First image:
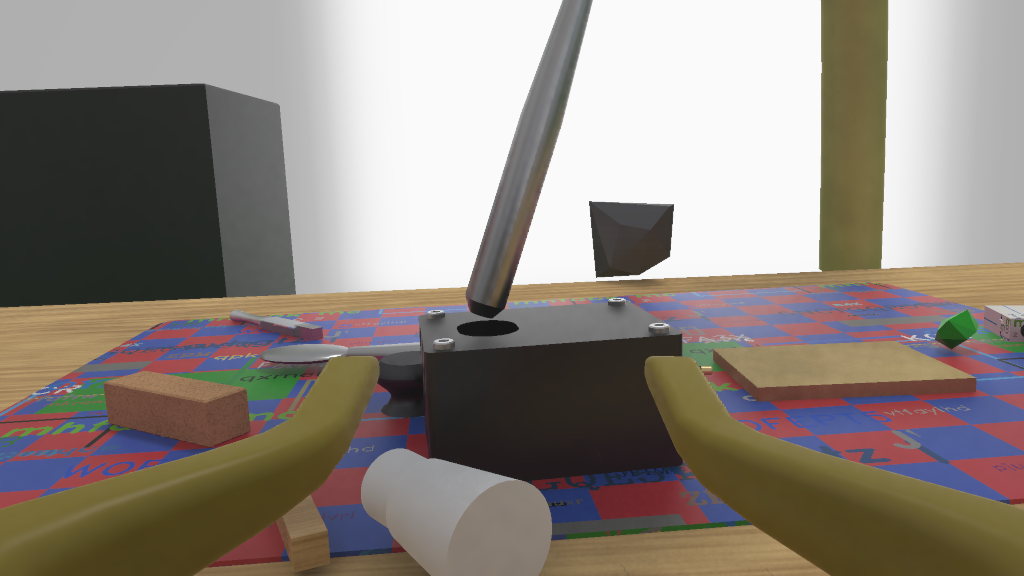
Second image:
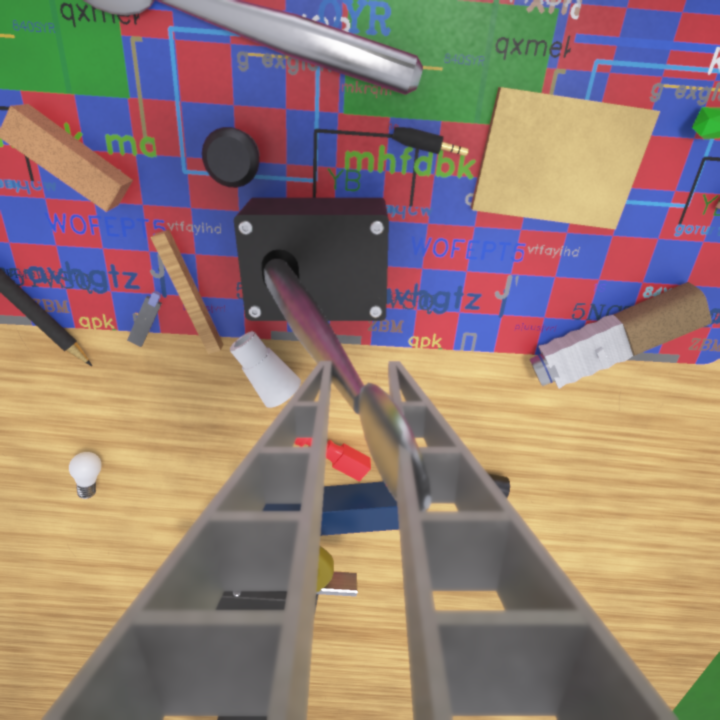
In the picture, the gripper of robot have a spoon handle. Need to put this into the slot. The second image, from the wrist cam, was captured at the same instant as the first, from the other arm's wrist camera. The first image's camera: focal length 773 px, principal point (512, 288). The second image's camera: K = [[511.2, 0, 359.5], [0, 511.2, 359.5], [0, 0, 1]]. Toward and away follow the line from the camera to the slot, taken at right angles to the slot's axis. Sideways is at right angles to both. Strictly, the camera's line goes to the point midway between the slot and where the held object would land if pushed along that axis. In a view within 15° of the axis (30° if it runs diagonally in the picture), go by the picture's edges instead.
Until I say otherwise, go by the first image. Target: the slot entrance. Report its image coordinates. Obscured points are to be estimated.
(487, 327)
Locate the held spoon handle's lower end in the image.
(480, 313)
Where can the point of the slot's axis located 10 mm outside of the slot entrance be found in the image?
(485, 294)
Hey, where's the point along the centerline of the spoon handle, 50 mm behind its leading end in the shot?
(531, 151)
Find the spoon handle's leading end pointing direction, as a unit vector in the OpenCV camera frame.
[-0.30, 0.95, 0.09]
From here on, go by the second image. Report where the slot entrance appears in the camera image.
(280, 272)
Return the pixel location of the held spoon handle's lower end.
(275, 273)
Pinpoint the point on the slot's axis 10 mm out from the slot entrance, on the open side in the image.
(277, 279)
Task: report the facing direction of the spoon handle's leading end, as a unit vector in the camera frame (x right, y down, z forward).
[-0.34, -0.45, 0.83]
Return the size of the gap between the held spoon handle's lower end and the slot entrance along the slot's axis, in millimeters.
4.2 mm
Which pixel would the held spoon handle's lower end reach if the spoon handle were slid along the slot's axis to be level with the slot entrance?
(276, 270)
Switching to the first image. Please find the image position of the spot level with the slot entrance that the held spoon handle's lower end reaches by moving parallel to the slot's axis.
(481, 327)
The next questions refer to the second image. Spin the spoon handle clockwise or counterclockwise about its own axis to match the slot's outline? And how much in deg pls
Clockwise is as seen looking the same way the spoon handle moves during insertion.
clockwise, 2°
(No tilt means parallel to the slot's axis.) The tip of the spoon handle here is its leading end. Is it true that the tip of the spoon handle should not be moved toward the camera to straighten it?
No
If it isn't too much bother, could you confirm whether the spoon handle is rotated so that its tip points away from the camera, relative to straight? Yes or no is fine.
Yes
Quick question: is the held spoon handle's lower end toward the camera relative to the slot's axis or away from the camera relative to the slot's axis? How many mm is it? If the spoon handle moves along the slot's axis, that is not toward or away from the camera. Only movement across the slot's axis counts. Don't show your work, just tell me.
toward, 0.3 mm
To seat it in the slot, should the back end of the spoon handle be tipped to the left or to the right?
left
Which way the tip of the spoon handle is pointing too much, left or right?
It points too much to the left.
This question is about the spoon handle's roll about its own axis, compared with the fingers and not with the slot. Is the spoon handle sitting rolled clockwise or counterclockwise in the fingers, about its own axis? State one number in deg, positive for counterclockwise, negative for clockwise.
2
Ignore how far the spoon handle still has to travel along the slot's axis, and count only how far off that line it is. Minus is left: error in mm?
-2.0 mm
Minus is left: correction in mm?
2.0 mm
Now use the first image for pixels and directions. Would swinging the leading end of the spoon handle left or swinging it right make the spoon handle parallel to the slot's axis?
right
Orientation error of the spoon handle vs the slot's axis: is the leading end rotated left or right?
left
